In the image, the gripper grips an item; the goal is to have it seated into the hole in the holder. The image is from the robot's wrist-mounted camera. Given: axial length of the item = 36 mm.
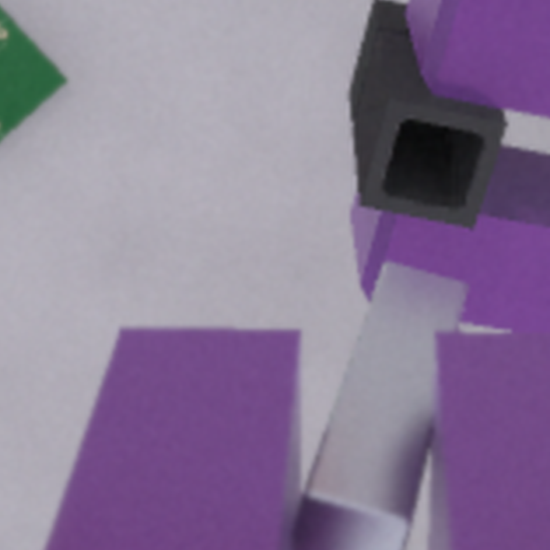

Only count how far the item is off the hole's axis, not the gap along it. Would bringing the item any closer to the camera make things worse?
No

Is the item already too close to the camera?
No

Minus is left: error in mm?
-3.7 mm

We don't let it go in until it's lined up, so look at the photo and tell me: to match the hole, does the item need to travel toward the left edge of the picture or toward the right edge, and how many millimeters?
Toward the right edge, 3.7 mm

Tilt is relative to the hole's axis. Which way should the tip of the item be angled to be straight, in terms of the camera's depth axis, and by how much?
Toward the camera, 5°

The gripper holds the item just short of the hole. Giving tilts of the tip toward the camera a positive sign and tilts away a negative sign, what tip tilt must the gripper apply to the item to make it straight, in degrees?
+5°

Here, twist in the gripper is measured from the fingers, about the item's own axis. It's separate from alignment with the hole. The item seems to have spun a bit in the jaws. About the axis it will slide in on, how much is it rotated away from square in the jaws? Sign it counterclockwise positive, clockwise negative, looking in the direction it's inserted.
-12°

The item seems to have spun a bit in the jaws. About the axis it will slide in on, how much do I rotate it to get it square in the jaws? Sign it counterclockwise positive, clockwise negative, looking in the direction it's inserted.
12°

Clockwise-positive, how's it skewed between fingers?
+12°

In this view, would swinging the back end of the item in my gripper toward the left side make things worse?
Yes
